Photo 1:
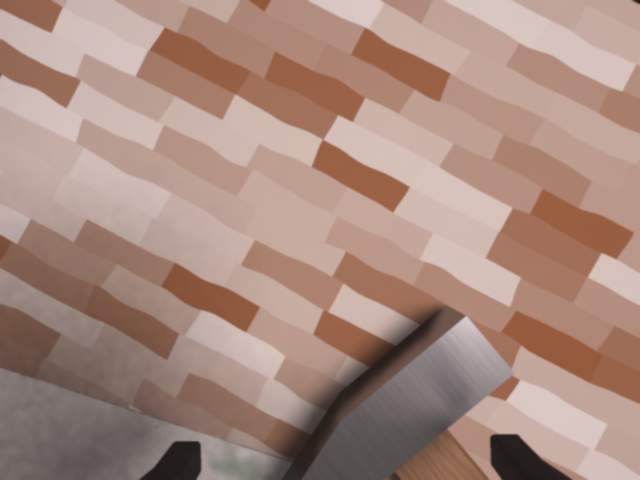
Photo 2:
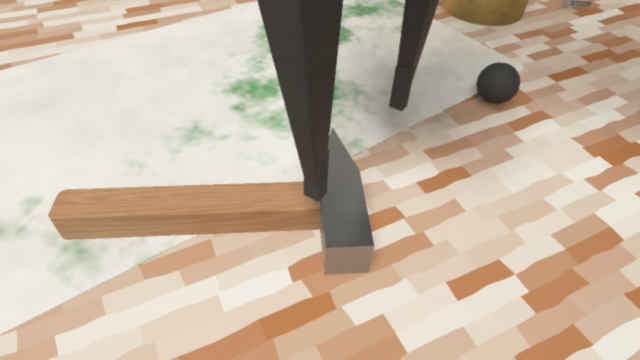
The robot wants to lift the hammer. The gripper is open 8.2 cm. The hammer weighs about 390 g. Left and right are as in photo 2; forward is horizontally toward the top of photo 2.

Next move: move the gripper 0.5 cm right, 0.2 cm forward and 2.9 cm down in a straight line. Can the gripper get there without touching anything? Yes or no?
No
